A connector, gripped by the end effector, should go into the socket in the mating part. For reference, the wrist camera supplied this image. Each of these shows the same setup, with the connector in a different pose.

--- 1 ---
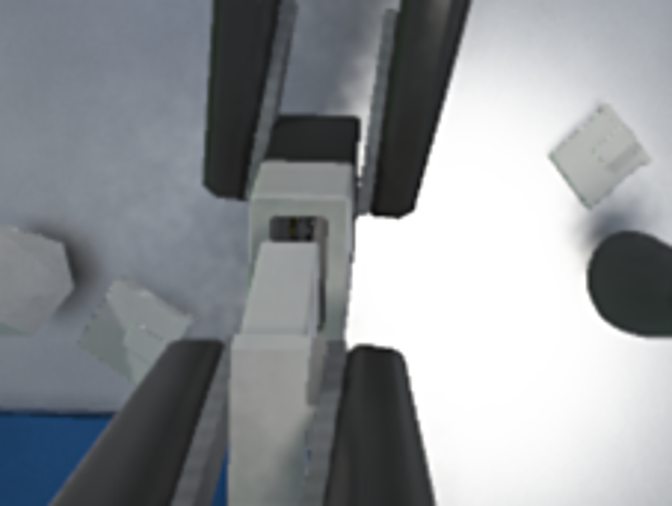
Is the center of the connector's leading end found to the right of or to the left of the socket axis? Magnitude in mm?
left, 0.3 mm

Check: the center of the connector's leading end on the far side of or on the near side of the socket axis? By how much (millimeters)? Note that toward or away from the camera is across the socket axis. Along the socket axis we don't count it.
near side, 1.7 mm
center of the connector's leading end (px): (288, 303)
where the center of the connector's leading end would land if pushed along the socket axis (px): (297, 263)
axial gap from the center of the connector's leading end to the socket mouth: 7.9 mm

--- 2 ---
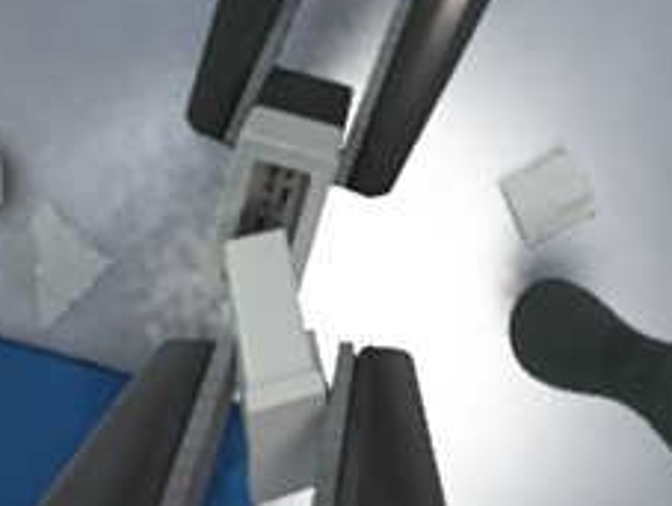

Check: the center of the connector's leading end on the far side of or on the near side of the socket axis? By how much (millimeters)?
far side, 2.1 mm
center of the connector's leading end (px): (256, 277)
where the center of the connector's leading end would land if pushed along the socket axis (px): (266, 246)
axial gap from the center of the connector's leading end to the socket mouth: 6.4 mm

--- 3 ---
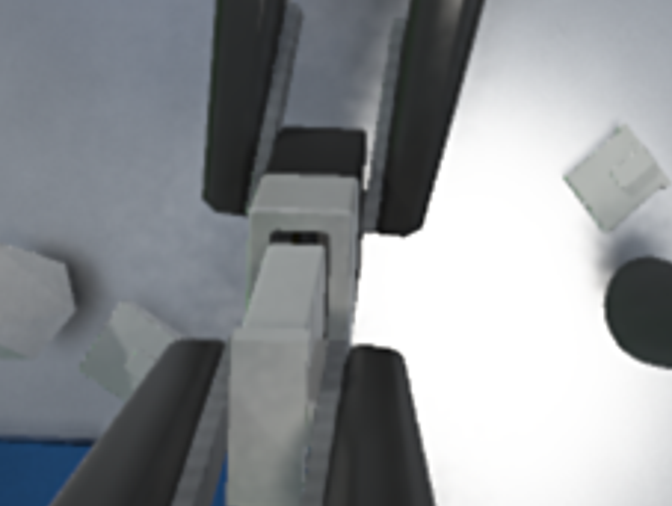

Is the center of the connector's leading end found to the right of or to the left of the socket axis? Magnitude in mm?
0.0 mm

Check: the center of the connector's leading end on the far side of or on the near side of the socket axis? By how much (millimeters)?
0.0 mm
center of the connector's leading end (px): (295, 308)
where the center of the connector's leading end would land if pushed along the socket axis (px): (298, 295)
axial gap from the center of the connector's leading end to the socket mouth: 2.4 mm

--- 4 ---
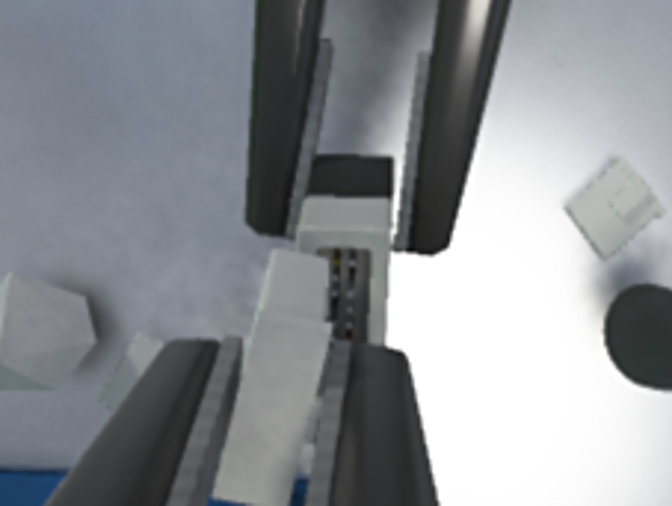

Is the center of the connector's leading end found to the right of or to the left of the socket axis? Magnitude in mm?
left, 6.3 mm

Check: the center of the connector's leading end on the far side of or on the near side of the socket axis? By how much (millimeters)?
near side, 4.6 mm
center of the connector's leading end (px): (284, 319)
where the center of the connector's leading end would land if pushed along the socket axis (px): (297, 264)
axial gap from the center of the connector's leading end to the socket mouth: 12.1 mm

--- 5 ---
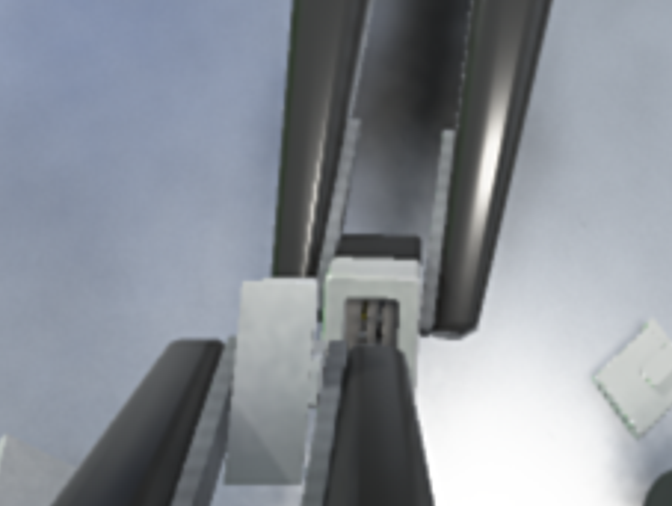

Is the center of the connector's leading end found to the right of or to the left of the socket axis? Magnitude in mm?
left, 9.7 mm

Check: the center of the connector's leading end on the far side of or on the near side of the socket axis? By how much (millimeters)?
near side, 2.9 mm
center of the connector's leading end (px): (284, 352)
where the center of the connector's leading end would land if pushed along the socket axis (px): (298, 319)
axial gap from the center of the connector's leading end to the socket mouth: 12.2 mm

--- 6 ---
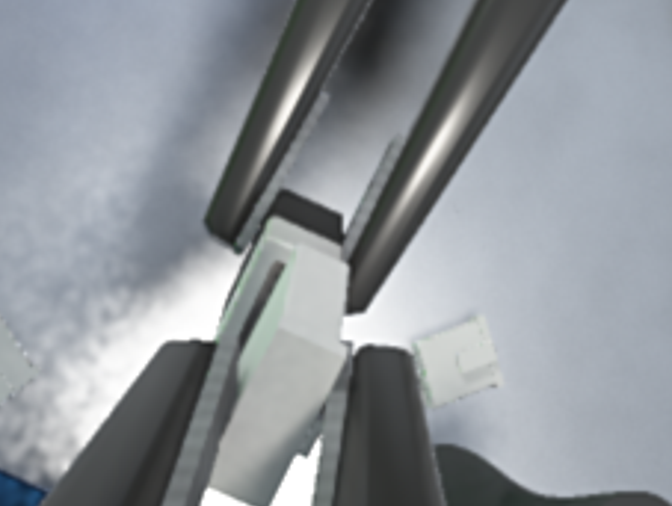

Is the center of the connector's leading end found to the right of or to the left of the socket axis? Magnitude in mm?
right, 2.5 mm

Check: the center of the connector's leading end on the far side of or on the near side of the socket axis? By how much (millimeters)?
near side, 13.7 mm
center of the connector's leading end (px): (294, 312)
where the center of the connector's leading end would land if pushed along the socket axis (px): (307, 223)
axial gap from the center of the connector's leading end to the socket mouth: 29.4 mm

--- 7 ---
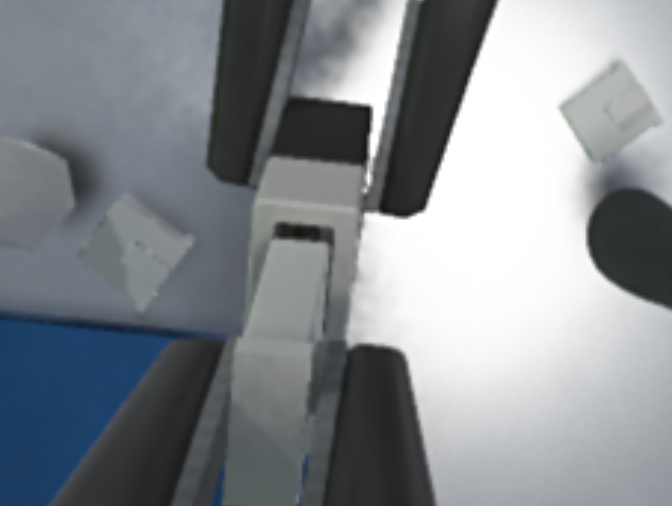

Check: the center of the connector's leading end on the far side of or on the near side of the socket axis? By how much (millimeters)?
0.0 mm
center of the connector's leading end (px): (295, 300)
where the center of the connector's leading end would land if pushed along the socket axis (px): (299, 283)
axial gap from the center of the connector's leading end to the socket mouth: 2.7 mm

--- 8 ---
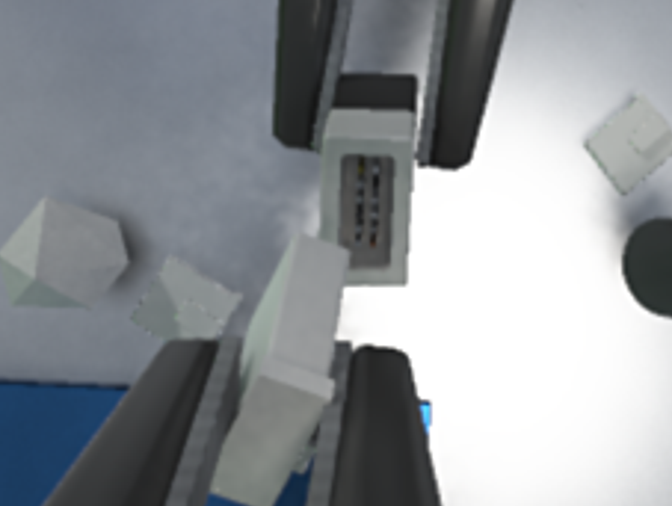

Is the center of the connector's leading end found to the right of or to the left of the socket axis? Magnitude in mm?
left, 6.0 mm
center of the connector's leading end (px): (299, 286)
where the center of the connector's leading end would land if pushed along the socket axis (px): (318, 212)
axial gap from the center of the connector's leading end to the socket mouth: 17.1 mm
